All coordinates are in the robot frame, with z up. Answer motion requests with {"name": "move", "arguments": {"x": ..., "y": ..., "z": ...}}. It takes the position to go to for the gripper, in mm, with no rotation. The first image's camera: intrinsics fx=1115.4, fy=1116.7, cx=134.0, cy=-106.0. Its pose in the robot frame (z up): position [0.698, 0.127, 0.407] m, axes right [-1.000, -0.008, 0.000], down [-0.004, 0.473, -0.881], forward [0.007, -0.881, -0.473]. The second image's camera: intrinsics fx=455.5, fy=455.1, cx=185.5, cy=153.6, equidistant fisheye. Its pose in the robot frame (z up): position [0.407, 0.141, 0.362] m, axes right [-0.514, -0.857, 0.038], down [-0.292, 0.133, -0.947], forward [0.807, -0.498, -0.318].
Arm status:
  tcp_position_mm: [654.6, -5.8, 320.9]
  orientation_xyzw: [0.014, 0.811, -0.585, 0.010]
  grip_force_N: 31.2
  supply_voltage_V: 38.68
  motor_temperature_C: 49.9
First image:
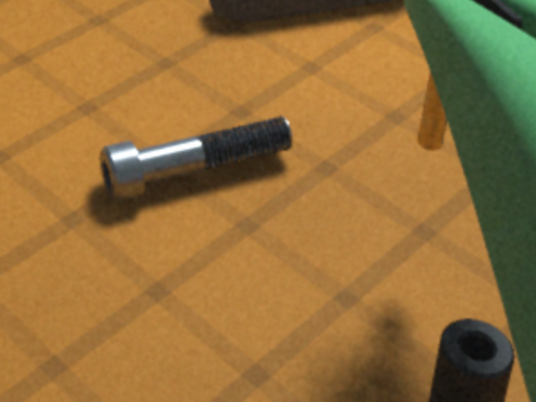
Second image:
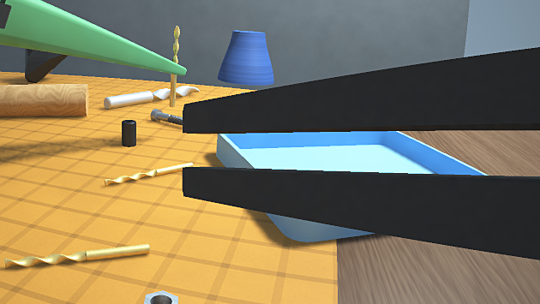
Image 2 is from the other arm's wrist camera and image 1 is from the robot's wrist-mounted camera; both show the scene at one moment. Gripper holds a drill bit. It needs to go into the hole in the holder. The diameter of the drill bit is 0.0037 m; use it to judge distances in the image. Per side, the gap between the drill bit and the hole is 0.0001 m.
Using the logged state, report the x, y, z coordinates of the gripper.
[654.6, -5.8, 320.9]
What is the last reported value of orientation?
[0.014, 0.811, -0.585, 0.010]
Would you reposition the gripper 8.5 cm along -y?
{"name": "move", "arguments": {"x": 654.6, "y": -90.8, "z": 320.9}}
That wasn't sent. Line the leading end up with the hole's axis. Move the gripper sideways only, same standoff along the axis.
{"name": "move", "arguments": {"x": 654.5, "y": 24.3, "z": 320.9}}
